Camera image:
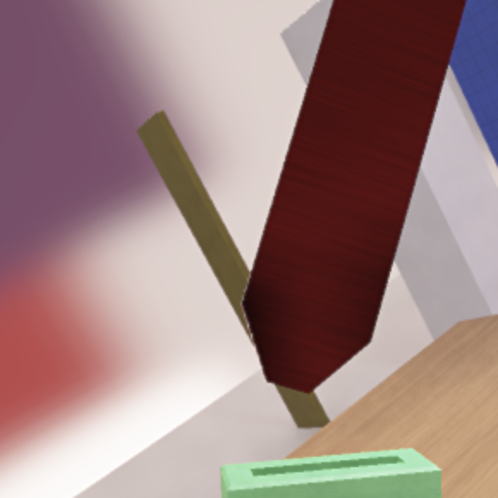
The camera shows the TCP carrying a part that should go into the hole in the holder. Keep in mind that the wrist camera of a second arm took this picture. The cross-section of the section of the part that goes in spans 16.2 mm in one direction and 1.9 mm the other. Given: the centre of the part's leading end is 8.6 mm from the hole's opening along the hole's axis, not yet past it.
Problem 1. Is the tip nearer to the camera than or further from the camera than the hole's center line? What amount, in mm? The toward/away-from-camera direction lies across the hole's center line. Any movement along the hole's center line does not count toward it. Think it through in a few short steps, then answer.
Tip at (287, 388), hole at (328, 465)
Gap along the axis ≈ 8.6 mm
Pushed straight in, it lands at (290, 459)
Its miss has a component of 7.3 px further from the camera
Scale that way ≈ 2.17 px/mm
Offset = 7.3 / 2.17 = 3.4 mm
Answer: 3.4 mm further
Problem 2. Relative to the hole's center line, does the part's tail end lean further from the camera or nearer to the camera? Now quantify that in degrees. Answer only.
10° further
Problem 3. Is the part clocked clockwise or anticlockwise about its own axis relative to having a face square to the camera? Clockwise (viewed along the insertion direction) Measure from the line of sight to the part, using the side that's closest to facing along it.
anticlockwise
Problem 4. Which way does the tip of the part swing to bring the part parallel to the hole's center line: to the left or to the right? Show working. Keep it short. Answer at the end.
Tip at (287, 388)
30 mm back along its center line: (355, 152)
If it were straight, that would be at (278, 132)
The difference has a component of 78.1 px to the right
At about 8.34 px/mm, that's 78.1 / 8.34 = 9.4 mm
Its tail end leans asin(9.4 / 30) = 18° that way, so its tip points to the left
Answer: right
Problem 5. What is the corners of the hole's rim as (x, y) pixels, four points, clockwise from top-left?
(249, 468), (397, 455), (405, 462), (253, 476)
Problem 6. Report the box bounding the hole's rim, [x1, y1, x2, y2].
[249, 455, 405, 476]
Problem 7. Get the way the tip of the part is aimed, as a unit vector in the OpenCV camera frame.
[-0.27, 0.95, -0.12]
